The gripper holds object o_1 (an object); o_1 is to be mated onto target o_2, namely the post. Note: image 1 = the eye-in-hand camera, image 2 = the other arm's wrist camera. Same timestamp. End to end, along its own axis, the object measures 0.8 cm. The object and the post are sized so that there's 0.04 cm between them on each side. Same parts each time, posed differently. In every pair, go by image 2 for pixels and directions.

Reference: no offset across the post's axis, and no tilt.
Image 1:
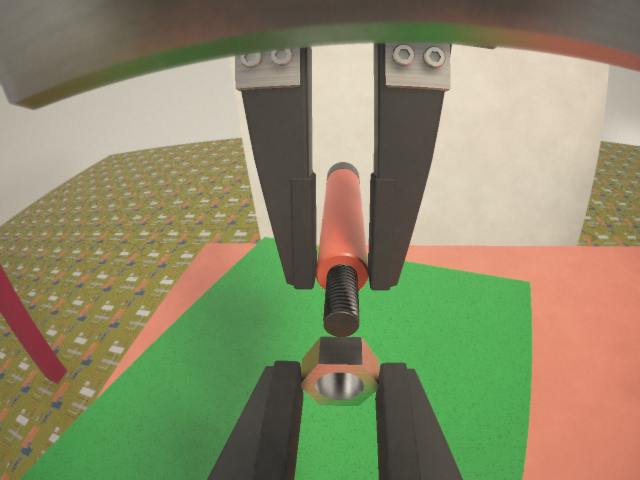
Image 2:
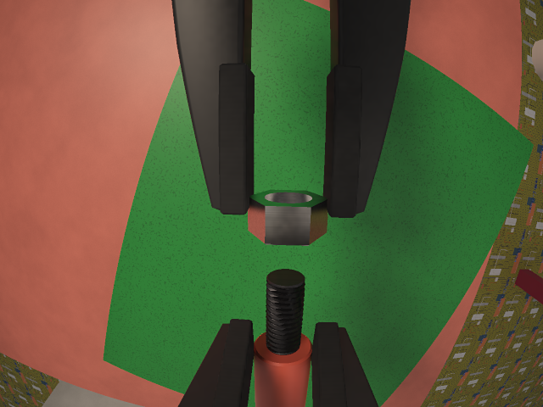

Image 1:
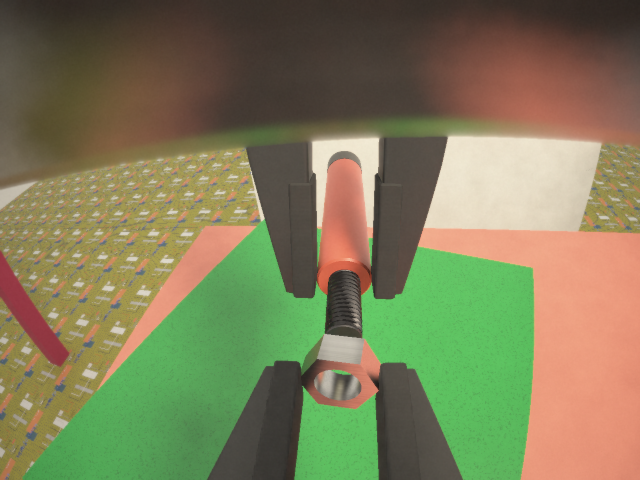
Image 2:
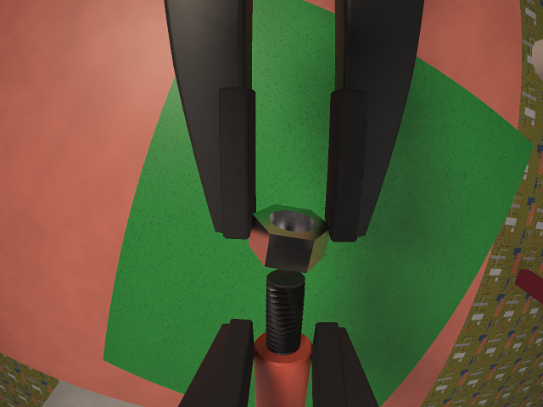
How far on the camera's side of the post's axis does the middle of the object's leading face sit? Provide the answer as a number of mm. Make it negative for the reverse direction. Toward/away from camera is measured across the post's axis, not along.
-0.1
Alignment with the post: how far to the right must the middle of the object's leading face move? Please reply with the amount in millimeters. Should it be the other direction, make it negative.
0.1
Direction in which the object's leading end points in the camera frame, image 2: [-0.14, 0.91, 0.38]
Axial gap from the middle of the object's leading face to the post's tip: 6.7 mm

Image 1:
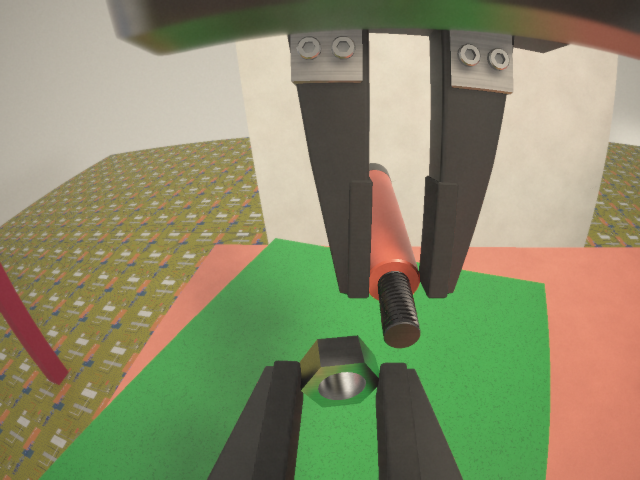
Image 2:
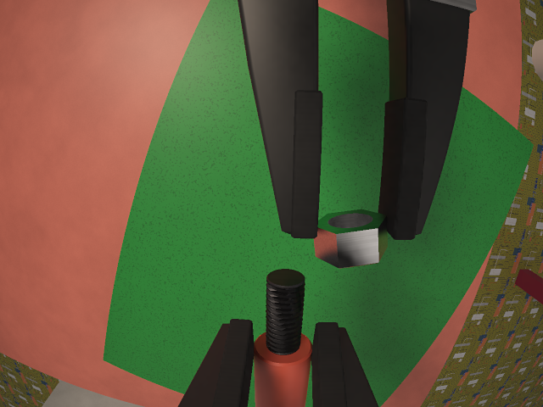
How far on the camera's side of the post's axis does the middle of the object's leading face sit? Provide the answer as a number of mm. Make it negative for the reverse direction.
-3.4
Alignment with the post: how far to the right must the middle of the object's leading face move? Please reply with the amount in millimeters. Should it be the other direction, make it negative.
-16.0
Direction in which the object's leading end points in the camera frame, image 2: [0.15, 0.96, 0.23]
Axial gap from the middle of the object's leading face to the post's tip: 6.3 mm
